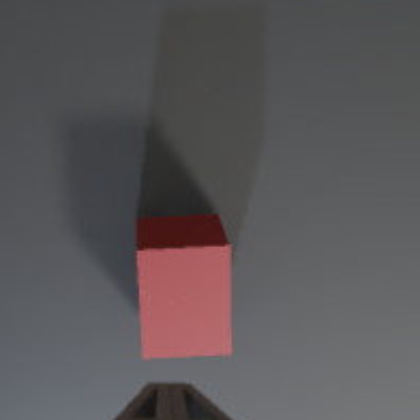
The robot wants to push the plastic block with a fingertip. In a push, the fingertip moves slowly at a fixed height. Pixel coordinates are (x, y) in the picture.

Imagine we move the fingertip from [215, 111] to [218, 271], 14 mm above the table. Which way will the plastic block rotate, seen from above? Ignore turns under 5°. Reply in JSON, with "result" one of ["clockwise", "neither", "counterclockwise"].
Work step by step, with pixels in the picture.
In the picture, it goes mostly down.
The center of mass is at [181, 284]. Projected to the push's height, it's at [181, 279].
The push's line passes right of the center of mass.
Pushing down, right of the center of mass, turns it clockwise.
Answer: {"result": "clockwise"}
